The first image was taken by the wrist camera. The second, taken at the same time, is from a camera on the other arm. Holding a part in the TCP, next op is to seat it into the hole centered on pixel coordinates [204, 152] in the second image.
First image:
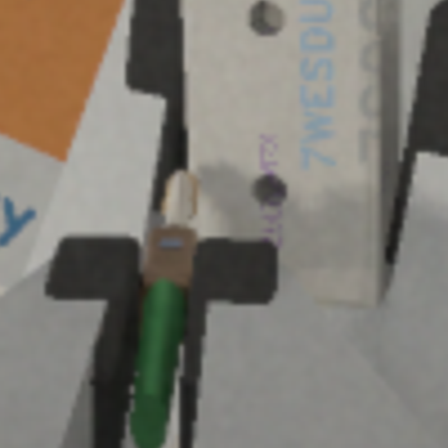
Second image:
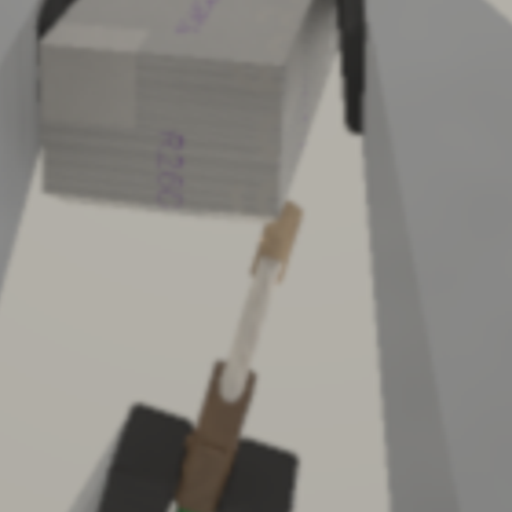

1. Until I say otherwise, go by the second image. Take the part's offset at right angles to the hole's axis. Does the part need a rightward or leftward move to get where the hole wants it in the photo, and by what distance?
Leftward, 8.3 mm

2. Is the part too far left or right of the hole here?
right

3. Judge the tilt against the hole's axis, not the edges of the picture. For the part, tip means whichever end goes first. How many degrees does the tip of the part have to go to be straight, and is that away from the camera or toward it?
2°, away from the camera

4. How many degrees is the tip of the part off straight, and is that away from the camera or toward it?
2°, toward the camera

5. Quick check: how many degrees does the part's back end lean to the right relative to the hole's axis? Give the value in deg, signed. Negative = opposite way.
-14
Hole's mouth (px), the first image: (270, 190)
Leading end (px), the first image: (183, 185)
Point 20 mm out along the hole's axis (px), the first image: (221, 252)
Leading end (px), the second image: (287, 208)
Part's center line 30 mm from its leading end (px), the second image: (212, 446)
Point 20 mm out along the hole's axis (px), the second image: (203, 330)
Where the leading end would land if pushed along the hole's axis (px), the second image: (288, 150)
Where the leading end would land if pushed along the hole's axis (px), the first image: (200, 168)

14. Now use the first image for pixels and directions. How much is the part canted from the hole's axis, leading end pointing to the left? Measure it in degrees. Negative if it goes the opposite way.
14

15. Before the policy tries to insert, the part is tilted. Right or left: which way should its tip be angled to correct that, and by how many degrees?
Right, 14 degrees
